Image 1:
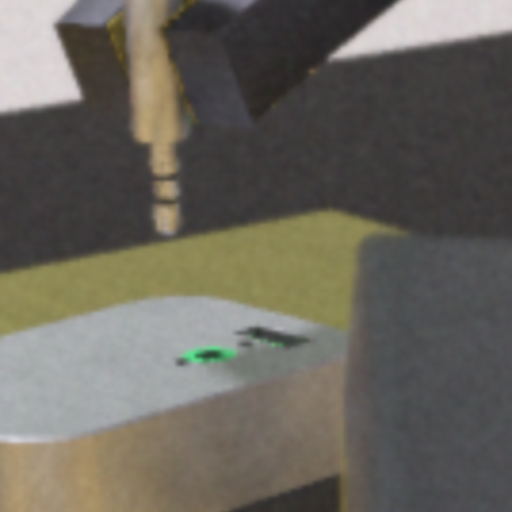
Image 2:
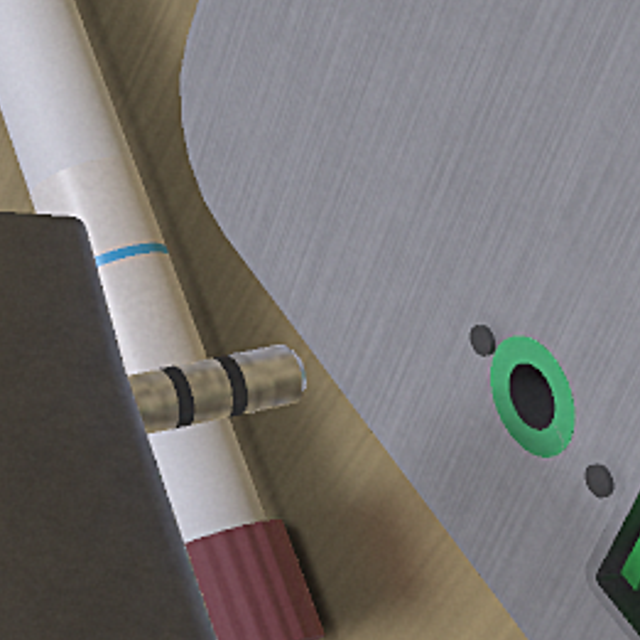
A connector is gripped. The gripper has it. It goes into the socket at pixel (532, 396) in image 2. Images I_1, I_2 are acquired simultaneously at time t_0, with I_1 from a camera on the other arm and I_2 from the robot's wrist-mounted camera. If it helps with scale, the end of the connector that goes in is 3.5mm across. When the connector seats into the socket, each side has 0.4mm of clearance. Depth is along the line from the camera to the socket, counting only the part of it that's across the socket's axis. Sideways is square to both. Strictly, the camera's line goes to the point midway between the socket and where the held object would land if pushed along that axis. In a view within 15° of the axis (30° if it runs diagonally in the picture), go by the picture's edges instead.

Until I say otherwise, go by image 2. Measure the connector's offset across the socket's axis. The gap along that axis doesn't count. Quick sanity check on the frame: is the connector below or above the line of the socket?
Above
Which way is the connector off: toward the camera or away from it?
Toward the camera, 2.2 mm.
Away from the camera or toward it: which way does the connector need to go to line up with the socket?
away
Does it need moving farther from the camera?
Yes.
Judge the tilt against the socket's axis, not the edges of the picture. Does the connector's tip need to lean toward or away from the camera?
It needs to lean away from the camera.
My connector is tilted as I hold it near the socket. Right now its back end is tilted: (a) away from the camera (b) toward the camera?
a
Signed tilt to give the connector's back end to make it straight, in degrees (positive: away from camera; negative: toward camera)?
-5°
